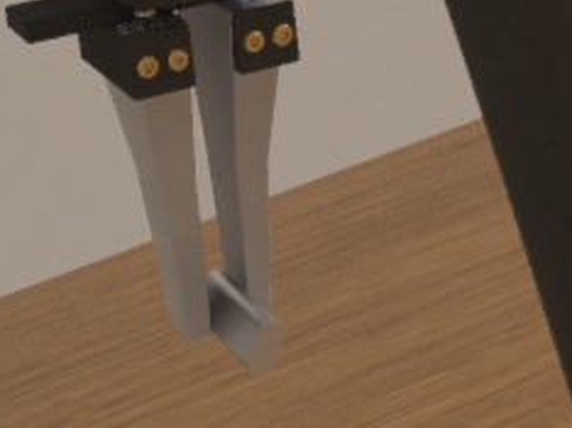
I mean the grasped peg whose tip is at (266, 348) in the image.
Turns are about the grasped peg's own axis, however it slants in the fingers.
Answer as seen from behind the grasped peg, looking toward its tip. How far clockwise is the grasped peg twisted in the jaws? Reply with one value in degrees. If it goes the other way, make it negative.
-31

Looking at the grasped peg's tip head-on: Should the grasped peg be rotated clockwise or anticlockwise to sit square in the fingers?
Anticlockwise

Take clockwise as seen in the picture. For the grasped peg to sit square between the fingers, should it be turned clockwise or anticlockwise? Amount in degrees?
31° anticlockwise
